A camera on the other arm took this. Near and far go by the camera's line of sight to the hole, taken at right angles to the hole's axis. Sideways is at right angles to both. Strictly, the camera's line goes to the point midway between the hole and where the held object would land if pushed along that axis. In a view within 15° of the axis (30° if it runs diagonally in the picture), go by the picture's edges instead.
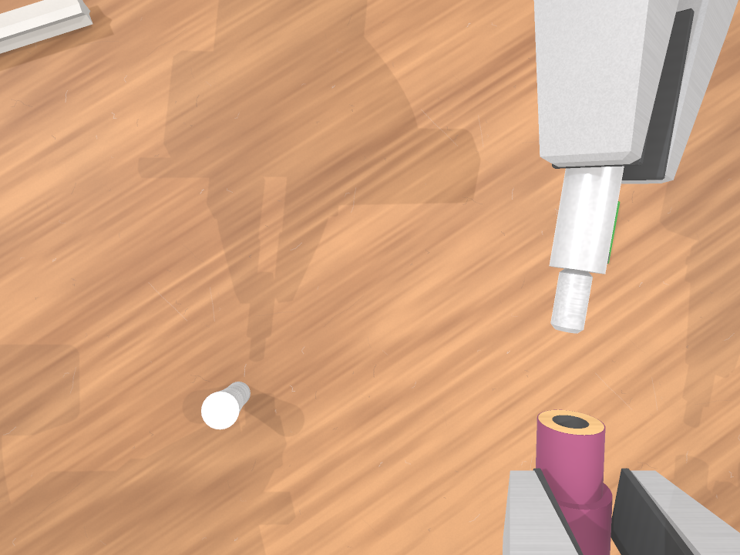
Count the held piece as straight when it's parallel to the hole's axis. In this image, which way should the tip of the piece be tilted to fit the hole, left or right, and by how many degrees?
Right, 7 degrees
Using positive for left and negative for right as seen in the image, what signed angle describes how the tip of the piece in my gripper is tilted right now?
7°
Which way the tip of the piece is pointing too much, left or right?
It points too much to the left.
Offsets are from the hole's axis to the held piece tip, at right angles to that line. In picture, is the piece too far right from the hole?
No
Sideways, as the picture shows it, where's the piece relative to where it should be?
Too far left
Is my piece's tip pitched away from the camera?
No.
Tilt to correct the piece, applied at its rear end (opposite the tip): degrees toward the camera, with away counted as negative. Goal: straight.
5°
